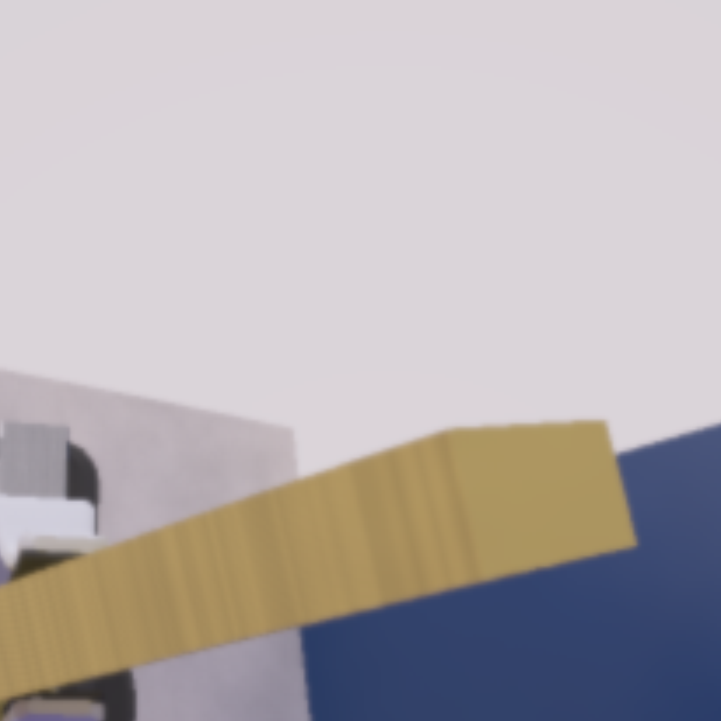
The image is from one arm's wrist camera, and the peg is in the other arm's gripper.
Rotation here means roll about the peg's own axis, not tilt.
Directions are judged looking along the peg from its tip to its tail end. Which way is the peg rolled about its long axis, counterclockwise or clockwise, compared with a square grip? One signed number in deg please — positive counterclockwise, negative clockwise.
+15.8
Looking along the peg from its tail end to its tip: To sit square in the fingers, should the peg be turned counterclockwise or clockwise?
Counterclockwise
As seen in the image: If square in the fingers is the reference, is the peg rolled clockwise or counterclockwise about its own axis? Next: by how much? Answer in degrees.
Counterclockwise, 15.8°
